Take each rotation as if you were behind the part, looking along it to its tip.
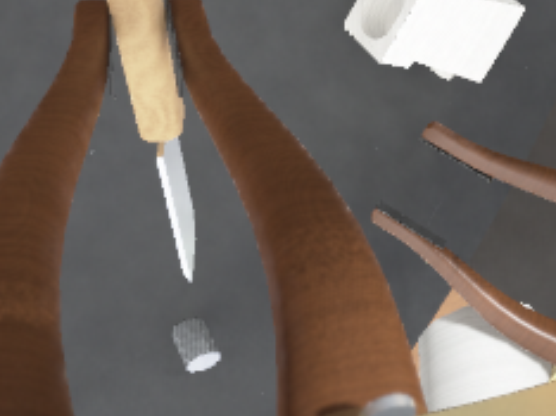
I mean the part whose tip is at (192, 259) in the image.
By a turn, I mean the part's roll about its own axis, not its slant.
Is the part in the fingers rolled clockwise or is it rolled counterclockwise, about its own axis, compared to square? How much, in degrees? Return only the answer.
clockwise, 8.9 degrees

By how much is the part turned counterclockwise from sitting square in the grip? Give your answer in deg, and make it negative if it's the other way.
-8.9
